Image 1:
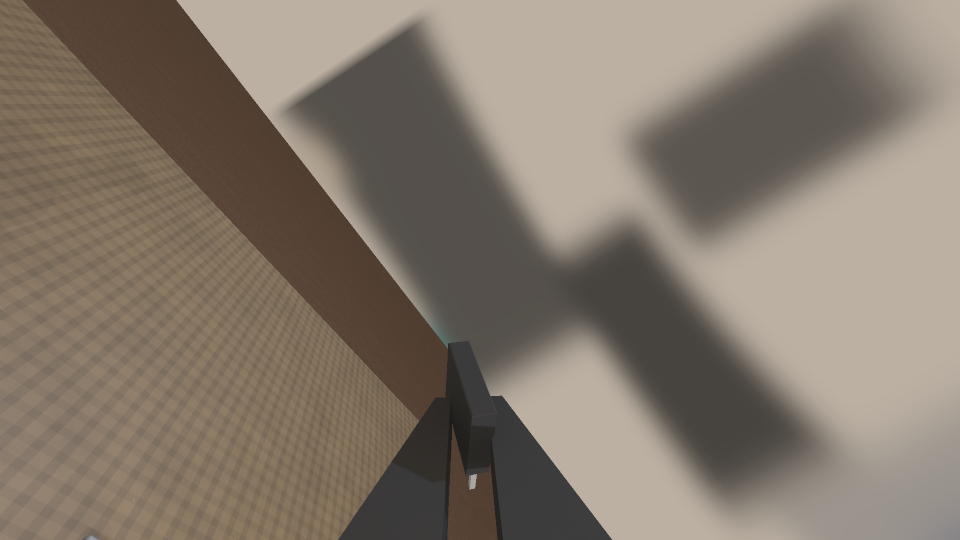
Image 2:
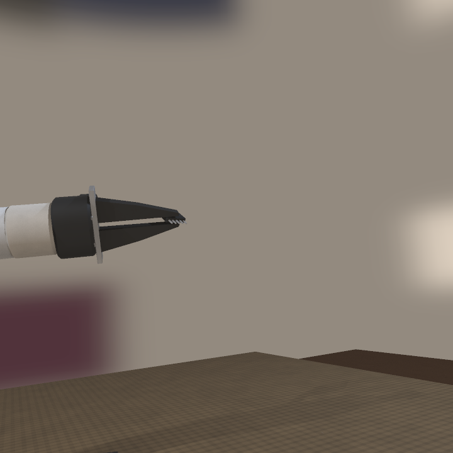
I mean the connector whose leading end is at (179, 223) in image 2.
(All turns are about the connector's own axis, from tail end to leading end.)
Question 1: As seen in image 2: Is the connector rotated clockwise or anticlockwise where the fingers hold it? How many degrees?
Clockwise, 13.1 degrees
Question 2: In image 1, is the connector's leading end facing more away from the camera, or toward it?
Away
